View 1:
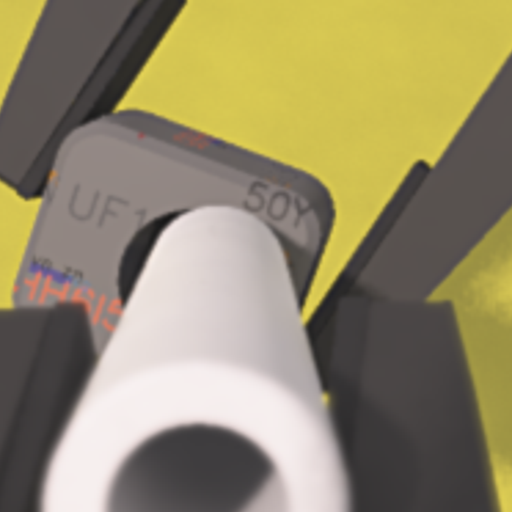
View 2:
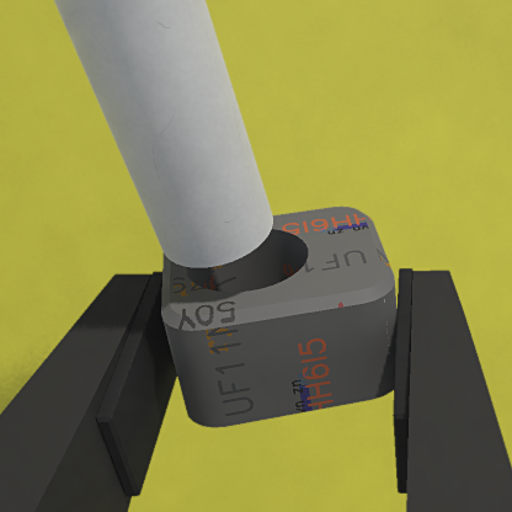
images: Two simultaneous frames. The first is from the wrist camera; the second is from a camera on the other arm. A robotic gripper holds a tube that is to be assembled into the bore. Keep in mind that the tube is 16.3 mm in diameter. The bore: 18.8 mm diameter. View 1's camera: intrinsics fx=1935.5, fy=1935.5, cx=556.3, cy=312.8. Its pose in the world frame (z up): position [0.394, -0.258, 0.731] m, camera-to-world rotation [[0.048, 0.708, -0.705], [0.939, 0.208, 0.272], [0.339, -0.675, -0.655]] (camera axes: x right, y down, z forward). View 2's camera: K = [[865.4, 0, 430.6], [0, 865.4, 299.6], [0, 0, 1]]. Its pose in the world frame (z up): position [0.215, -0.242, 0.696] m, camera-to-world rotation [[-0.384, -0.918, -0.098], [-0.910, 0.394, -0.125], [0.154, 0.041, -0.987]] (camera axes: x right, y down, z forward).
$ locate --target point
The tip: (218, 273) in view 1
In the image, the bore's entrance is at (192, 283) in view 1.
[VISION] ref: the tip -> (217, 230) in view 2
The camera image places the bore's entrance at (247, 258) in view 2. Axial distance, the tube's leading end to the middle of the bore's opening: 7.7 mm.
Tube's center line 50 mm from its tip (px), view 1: (213, 325)
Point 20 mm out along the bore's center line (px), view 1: (161, 315)
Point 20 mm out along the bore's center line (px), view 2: (225, 137)
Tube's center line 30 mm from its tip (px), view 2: (145, 37)
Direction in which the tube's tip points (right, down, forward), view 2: [0.12, 0.73, 0.67]
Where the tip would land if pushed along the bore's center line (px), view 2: (226, 275)
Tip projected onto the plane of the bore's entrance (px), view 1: (228, 262)
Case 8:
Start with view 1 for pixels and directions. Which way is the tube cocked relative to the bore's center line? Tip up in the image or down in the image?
Down
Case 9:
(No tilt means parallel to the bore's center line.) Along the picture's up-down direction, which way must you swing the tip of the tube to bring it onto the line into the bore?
Upward
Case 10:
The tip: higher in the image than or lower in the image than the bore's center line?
Higher
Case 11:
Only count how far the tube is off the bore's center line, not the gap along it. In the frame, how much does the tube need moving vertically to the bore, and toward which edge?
2.7 mm, toward the bottom edge
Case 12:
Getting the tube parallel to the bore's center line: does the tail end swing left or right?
Left
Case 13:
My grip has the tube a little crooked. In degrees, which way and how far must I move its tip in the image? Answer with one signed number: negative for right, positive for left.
-9°
